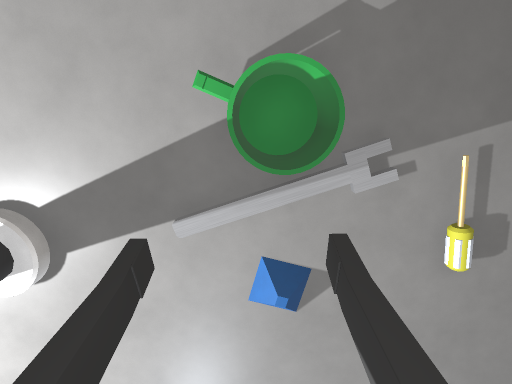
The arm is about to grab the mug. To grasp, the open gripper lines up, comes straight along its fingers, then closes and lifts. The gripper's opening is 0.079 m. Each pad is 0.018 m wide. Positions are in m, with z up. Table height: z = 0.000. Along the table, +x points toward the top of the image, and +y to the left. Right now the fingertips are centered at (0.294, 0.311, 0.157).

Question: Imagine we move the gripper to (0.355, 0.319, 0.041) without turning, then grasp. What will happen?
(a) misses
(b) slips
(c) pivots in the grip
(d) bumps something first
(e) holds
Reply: e

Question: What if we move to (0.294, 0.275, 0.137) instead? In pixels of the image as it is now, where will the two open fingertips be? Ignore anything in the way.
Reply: (235, 236) and (389, 232)

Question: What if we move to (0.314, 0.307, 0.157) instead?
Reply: (156, 210) and (339, 205)

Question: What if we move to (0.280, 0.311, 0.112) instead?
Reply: (178, 239) and (309, 236)

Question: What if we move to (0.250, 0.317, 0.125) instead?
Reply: (166, 295) and (300, 292)

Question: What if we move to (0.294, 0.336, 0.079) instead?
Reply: (154, 202) and (267, 200)

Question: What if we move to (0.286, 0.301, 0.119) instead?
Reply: (192, 235) and (329, 232)

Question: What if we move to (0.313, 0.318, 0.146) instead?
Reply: (141, 205) and (310, 200)

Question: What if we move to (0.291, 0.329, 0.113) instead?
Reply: (148, 223) and (281, 220)
